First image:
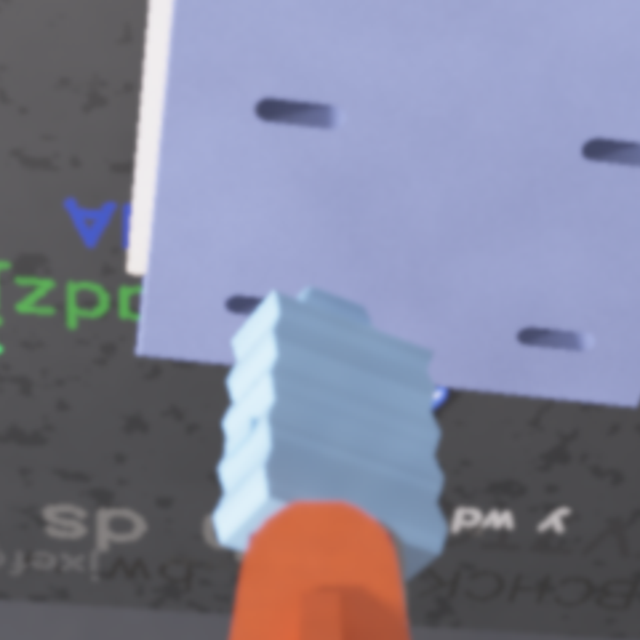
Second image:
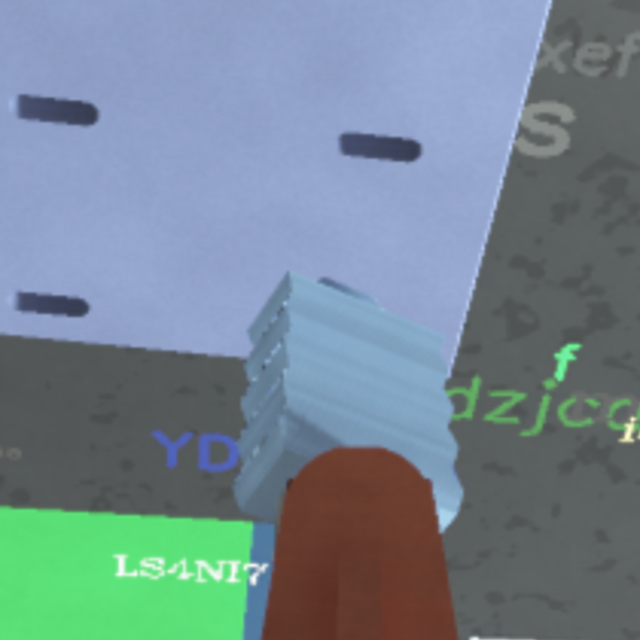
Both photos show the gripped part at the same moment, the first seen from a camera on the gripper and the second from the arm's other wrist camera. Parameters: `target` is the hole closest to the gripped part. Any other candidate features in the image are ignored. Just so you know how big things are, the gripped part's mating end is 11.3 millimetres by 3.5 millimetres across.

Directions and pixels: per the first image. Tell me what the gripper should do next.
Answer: Tilt the gripped part's tail end 3.9° closer to the camera, pivoting on its tip. Roll it 20.9° counterclockwise, as seen from its tail end. Move the gripped part 4.3 mm left and 3.2 mm closer to the camera. Then slide it straight in.

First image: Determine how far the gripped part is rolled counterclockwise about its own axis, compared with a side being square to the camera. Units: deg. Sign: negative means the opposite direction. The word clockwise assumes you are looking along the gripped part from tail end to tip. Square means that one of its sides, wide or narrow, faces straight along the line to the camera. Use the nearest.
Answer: -29.3

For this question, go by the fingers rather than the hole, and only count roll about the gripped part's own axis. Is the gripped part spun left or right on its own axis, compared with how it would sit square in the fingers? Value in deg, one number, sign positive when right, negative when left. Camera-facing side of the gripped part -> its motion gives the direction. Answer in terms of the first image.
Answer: 29.5

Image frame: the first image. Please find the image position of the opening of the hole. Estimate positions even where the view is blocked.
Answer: (299, 113)

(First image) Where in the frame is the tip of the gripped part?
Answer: (333, 302)

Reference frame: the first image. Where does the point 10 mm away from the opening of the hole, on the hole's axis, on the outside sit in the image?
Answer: (298, 164)

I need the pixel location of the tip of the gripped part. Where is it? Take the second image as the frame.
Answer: (346, 294)

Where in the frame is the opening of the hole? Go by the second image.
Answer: (379, 147)

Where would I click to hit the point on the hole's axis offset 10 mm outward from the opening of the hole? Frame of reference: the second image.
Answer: (380, 198)

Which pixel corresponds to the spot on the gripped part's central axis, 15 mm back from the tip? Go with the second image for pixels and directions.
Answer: (347, 402)

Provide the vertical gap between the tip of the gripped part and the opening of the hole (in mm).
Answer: 29.0

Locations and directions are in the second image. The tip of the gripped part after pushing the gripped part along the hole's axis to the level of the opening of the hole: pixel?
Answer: (347, 128)

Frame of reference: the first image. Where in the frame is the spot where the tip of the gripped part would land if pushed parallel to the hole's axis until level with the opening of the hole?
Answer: (332, 133)
